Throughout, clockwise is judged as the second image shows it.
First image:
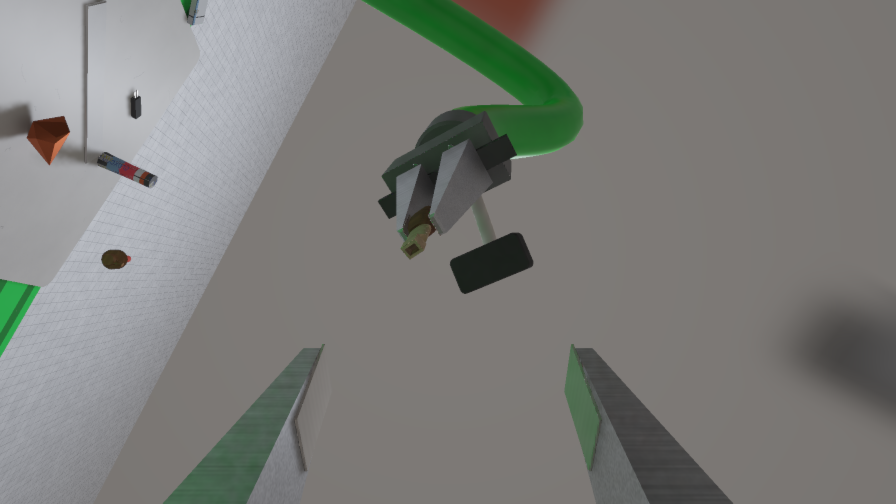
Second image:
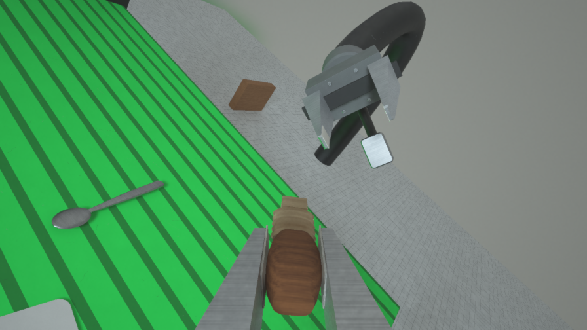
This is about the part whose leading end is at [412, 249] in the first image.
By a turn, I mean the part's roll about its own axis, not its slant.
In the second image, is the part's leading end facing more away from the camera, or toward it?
away
